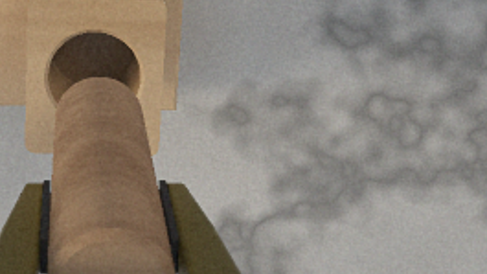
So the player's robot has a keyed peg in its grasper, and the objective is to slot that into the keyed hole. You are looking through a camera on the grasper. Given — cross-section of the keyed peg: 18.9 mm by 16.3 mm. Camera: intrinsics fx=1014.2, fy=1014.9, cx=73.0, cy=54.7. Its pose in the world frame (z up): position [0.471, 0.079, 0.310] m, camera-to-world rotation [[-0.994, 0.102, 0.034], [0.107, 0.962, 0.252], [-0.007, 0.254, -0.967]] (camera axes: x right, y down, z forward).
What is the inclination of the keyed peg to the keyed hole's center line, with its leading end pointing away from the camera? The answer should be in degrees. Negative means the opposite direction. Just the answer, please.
-1

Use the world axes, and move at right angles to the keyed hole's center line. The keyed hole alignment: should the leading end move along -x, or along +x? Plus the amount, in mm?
0 mm

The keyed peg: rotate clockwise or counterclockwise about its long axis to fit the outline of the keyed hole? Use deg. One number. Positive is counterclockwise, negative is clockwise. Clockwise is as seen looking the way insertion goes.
-2

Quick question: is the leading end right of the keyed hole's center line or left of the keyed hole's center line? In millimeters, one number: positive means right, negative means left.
0

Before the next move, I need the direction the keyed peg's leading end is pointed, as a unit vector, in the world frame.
[0.01, -0.02, -1.00]

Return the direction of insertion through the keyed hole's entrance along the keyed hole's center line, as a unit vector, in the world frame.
[0.00, 0.00, -1.00]

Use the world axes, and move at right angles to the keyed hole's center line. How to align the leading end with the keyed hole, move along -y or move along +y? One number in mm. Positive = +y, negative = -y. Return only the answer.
-3

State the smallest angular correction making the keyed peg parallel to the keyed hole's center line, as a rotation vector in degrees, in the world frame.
[1, 0, 0]

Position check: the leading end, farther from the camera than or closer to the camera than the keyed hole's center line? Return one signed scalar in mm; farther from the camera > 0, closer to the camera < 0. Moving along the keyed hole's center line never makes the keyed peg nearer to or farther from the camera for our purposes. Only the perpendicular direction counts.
3

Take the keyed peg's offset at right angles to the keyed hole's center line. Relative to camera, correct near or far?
Near
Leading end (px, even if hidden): (98, 117)
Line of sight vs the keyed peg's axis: 19 degrees
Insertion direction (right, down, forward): [0.01, -0.25, 0.97]
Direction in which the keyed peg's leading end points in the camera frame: [0.00, -0.27, 0.96]
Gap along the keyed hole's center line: 15 mm
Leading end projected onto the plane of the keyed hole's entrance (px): (97, 93)
